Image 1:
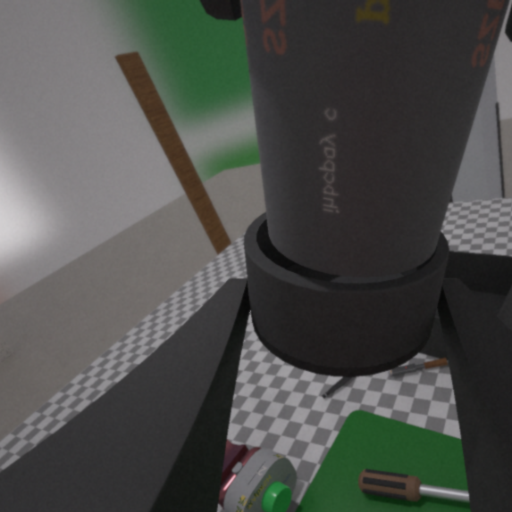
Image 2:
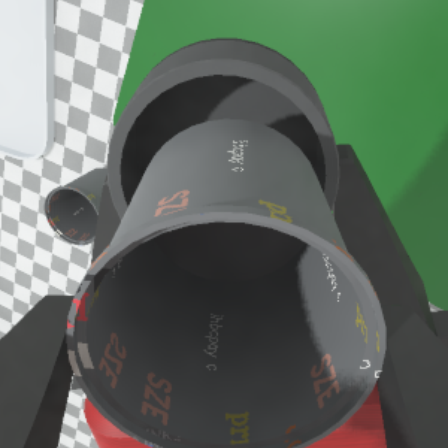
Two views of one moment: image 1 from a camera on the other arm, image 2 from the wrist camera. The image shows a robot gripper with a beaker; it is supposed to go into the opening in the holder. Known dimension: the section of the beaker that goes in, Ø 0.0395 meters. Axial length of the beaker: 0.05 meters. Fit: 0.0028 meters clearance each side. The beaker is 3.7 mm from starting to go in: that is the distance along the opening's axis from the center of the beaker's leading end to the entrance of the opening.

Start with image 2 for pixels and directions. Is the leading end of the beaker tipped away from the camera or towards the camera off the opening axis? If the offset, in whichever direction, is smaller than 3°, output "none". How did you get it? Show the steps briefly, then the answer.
Leading end at [230, 207]
50 mm back along its center line: [225, 353]
If it were straight, that would be at [220, 344]
The difference has a component of 8.7 px away from the camera
At about 5.33 px/mm, that's 8.7 / 5.33 = 1.6 mm
Its rear end leans asin(1.6 / 50) = 2° that way, so its leading end points towards the camera
=> none
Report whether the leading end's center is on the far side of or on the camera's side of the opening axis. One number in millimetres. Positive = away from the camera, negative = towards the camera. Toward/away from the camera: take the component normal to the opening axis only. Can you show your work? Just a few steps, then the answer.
Image 2: leading end at [230, 207], opening at [222, 180]
Image 1: leading end at [353, 228], opening at [347, 233]
Let g be the gap along the axis, d the offset away from image 2's camera, and s the offset to the right in image 2
s ≈ 2.2 mm
In image 2 it looks 5.7 mm out along the axis: 0.37 g + 0.93 d - 0.02 s = 5.7
In image 1 it looks 1.1 mm out along the axis: 0.89 g - 0.44 d - 0.08 s = 1.1
Solving: g = 3.7 mm, d = 4.7 mm
=> 4.7
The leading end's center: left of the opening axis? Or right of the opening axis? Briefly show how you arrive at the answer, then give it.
Leading end at [230, 207], opening at [222, 180]
Gap along the axis ≈ 3.7 mm
Pushed straight in, it lands at [230, 200]
Its miss has a component of 9.8 px right
Scale that way ≈ 4.5 px/mm
Offset = 9.8 / 4.5 = 2.2 mm
=> Right
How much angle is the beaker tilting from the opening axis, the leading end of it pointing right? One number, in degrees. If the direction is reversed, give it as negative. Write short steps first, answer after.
Leading end at [230, 207]
50 mm back along its center line: [225, 353]
If it were straight, that would be at [220, 344]
The difference has a component of 6.8 px right
At about 6.64 px/mm, that's 6.8 / 6.64 = 1.0 mm
Its rear end leans asin(1.0 / 50) = 1° that way, so its leading end points left
=> -1
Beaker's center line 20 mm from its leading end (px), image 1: [360, 144]
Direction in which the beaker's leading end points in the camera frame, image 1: [-0.06, 0.83, 0.55]
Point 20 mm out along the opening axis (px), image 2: [218, 218]
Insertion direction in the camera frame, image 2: [0.03, -0.51, 0.86]
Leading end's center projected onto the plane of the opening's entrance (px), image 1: [352, 242]
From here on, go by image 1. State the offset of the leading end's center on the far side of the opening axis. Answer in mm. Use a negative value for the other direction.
-5.0
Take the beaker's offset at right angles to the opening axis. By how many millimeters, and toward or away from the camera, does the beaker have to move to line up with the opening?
5.0 mm away from the camera.
